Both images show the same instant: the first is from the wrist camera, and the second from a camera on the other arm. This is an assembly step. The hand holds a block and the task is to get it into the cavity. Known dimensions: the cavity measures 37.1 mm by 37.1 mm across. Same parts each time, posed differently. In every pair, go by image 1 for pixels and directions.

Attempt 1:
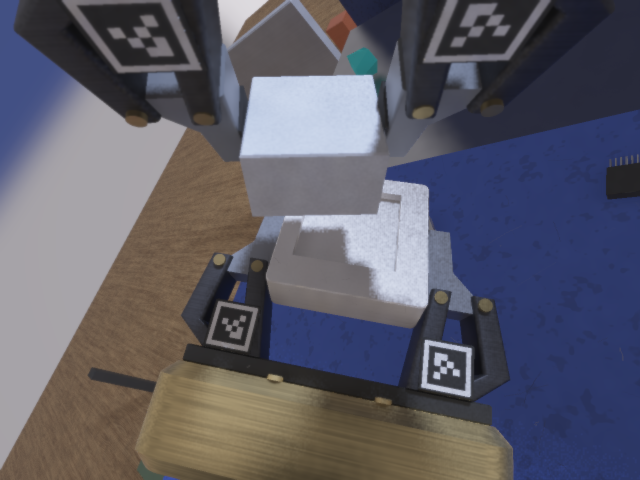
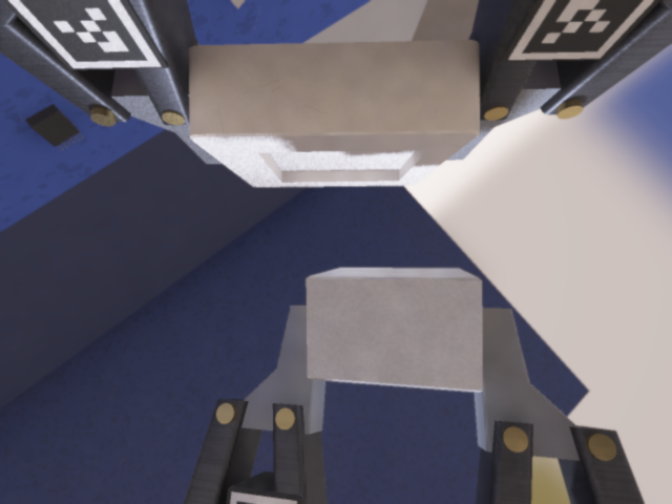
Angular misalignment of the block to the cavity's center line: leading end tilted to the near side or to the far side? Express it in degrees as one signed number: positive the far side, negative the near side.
0.0

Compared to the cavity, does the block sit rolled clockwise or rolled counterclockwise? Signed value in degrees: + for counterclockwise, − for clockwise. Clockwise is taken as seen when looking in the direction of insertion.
12.3

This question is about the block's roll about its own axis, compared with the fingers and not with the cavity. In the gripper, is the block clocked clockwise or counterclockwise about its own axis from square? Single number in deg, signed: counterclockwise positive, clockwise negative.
0.0

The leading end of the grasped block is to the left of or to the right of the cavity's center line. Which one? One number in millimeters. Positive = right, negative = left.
-14
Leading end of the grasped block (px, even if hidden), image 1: [313, 173]
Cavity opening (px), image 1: [350, 223]
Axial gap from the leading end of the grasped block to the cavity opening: 27 mm

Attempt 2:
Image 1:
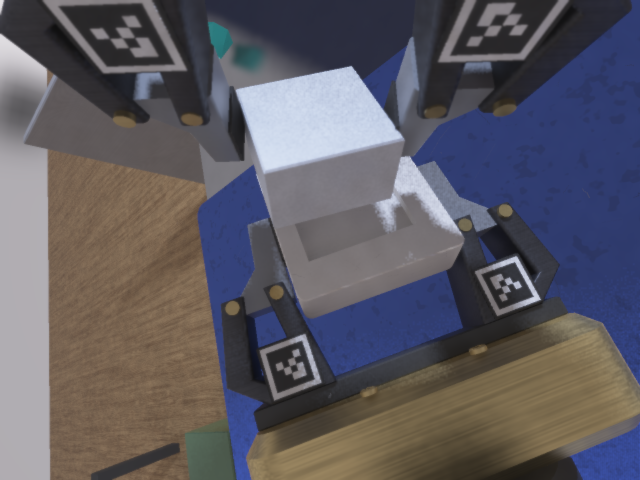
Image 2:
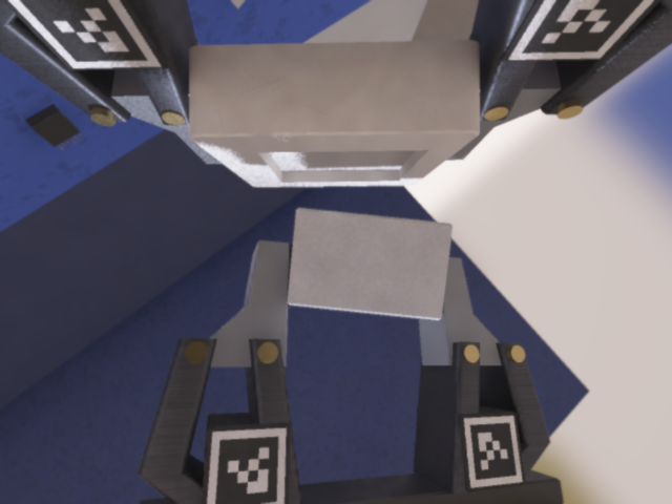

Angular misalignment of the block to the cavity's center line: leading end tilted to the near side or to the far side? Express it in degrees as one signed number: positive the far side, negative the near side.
-4.2

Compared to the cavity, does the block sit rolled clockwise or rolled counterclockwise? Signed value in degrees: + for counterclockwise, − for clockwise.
-0.6

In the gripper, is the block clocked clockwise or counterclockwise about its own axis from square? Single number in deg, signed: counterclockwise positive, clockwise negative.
16.8

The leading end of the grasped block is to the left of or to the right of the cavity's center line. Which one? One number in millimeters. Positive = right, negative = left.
-8
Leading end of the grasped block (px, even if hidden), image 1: [315, 173]
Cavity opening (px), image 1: [342, 199]
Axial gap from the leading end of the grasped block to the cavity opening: 13 mm

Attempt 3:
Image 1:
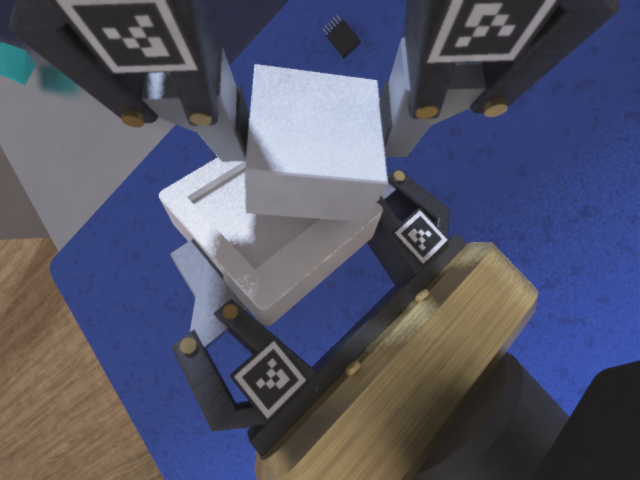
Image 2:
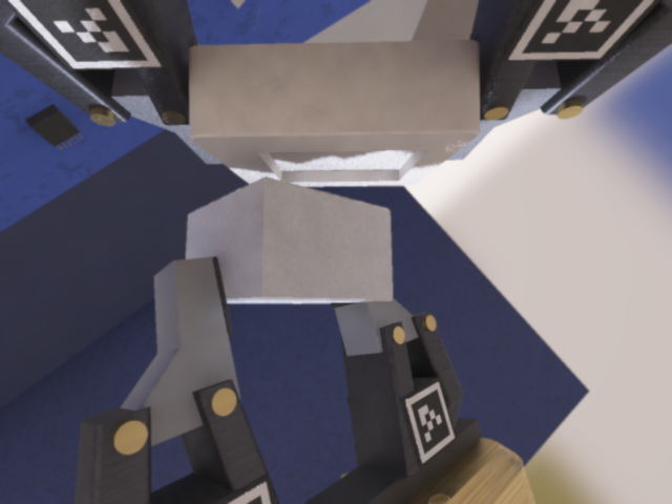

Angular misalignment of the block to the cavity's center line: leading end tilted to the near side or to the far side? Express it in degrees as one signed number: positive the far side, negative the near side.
6.9

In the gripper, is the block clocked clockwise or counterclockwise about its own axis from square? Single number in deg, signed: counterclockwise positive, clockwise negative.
-1.0

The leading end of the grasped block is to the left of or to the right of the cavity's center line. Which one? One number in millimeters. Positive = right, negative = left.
15
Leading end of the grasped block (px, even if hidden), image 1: [306, 169]
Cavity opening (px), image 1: [263, 200]
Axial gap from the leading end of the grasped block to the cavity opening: 11 mm

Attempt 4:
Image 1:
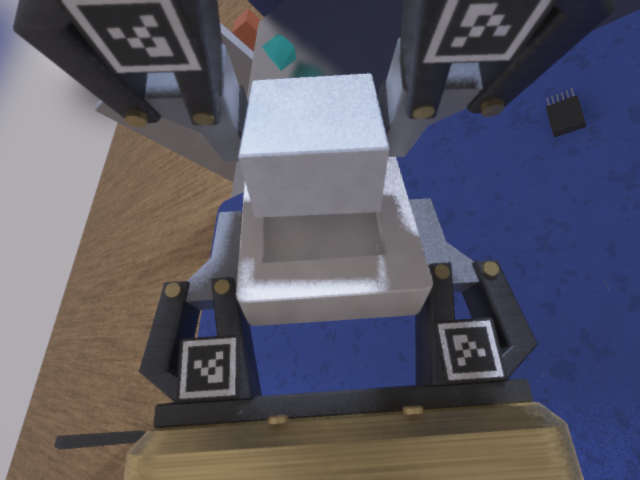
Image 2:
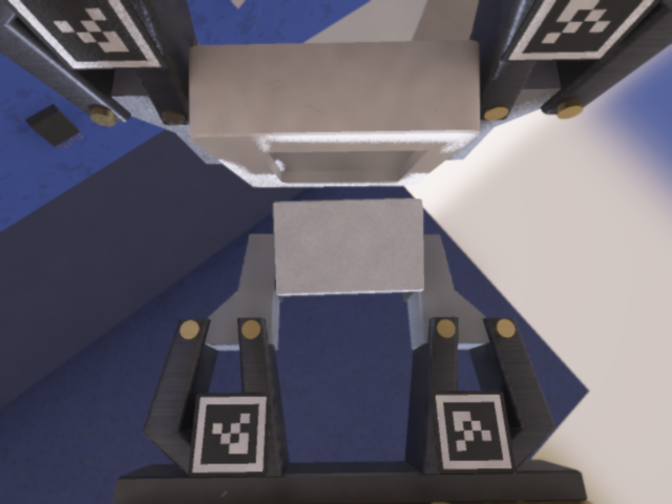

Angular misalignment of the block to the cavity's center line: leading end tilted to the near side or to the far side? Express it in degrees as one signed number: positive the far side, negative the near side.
-2.2

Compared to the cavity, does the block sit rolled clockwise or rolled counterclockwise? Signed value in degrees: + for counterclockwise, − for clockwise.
-2.6

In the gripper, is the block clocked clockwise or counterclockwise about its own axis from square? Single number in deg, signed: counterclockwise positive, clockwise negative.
0.0

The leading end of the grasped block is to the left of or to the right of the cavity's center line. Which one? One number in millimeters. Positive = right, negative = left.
-1
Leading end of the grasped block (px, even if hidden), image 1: [316, 174]
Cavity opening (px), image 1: [320, 211]
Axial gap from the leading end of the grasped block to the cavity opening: 9 mm

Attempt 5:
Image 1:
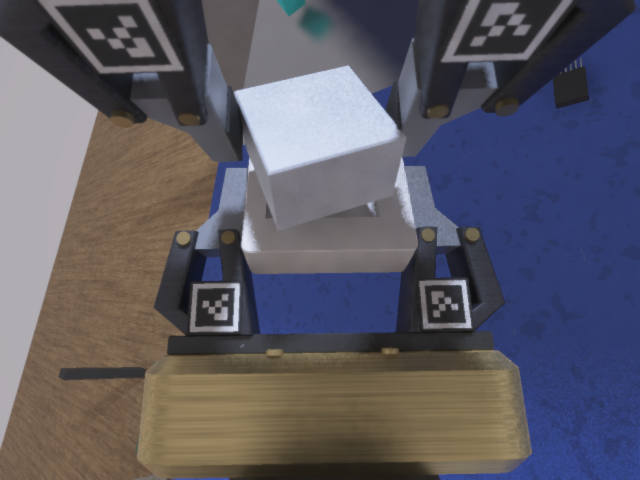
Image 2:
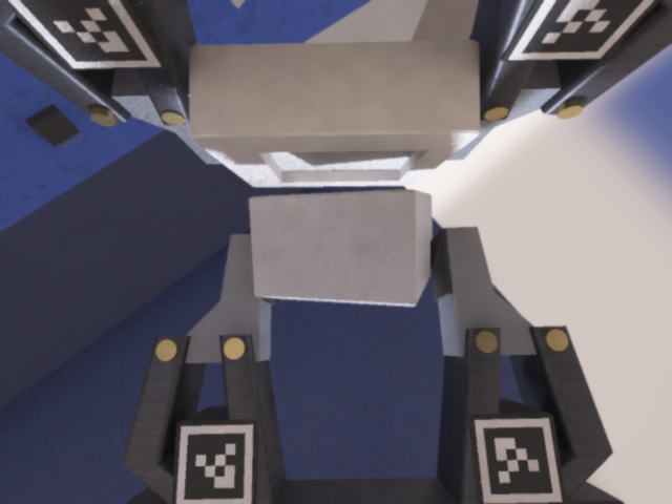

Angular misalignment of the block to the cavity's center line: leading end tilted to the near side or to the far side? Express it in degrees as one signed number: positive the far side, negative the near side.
-6.0

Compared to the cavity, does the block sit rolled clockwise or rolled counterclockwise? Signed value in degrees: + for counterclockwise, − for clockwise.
19.3

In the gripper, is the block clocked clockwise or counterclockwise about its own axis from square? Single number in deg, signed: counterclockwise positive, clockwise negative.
19.3

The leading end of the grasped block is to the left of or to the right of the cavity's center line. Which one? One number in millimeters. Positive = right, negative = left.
-2
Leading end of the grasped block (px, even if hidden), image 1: [315, 173]
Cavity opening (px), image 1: [321, 172]
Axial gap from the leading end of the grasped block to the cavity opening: 8 mm
